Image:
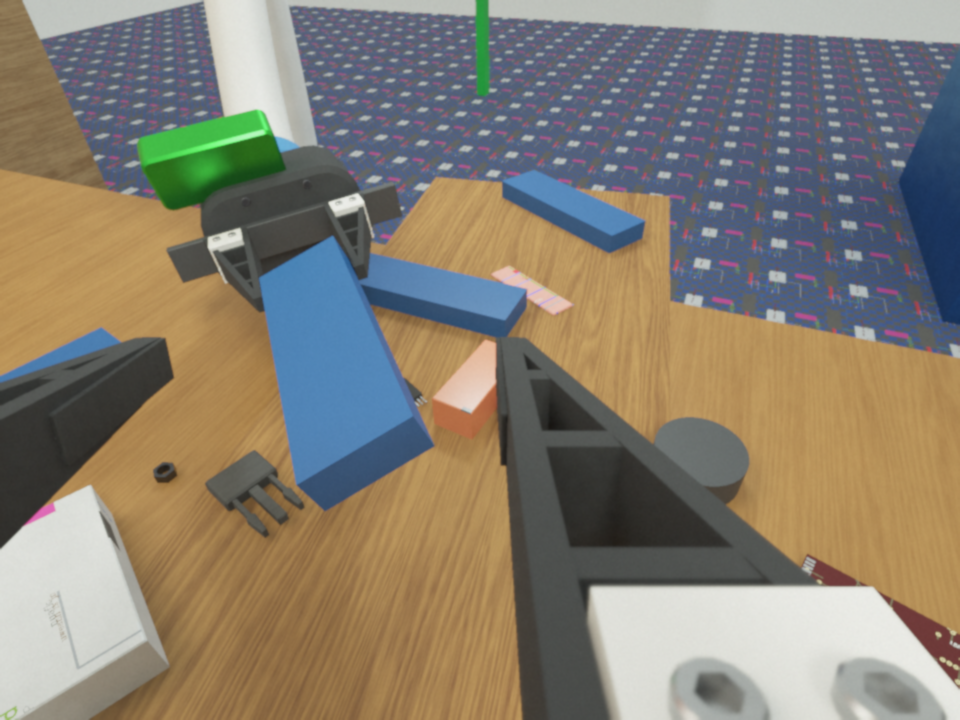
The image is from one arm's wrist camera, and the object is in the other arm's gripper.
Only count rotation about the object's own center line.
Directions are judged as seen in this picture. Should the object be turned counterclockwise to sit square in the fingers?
No
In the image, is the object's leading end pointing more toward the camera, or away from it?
Toward
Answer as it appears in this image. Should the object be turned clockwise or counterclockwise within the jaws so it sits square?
Clockwise
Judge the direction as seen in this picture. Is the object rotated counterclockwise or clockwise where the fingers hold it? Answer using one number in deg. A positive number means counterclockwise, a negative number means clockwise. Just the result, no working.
14
